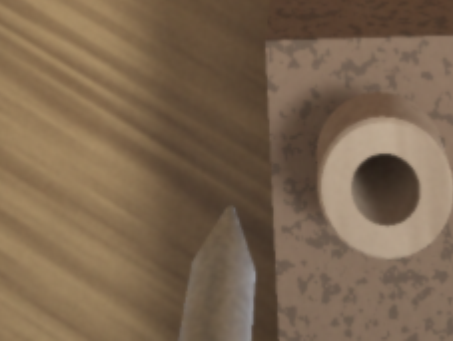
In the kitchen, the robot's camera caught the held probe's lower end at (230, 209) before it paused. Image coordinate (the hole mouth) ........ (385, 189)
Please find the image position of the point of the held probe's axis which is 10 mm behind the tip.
(221, 288)
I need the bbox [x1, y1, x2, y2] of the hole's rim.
[351, 153, 420, 225]
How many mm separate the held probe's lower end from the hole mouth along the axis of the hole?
11 mm
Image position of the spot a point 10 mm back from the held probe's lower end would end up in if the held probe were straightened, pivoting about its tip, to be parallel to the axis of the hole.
(220, 278)
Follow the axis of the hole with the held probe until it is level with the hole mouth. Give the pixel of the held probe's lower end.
(238, 151)
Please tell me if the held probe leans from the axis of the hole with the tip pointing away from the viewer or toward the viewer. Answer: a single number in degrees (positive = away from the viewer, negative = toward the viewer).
-5
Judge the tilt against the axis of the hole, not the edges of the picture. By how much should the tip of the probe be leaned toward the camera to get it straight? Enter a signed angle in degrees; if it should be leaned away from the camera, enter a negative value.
-5°
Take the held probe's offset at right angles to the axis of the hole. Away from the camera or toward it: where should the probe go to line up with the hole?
Away from it
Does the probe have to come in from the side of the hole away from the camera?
No
